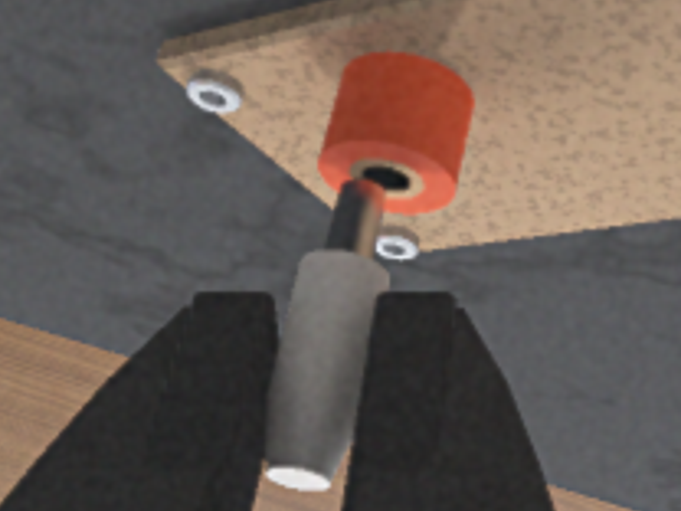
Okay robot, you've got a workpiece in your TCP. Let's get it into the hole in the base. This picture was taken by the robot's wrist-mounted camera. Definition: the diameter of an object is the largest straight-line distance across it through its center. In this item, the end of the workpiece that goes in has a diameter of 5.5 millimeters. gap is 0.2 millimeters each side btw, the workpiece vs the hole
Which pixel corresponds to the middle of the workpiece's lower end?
(364, 185)
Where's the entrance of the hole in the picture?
(386, 178)
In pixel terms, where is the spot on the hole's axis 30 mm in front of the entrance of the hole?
(325, 427)
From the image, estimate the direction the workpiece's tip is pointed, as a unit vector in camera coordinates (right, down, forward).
[0.13, -0.86, 0.50]
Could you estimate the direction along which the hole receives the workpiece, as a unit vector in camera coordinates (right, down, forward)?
[0.16, -0.86, 0.49]
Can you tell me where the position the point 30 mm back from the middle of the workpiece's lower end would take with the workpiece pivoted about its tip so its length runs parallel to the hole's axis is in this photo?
(301, 435)
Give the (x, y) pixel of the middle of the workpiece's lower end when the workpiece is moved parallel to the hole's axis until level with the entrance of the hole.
(367, 177)
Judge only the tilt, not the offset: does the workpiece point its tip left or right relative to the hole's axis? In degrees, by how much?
Left, 1°
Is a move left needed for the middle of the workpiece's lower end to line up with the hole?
No
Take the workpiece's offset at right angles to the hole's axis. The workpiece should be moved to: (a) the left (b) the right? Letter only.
b
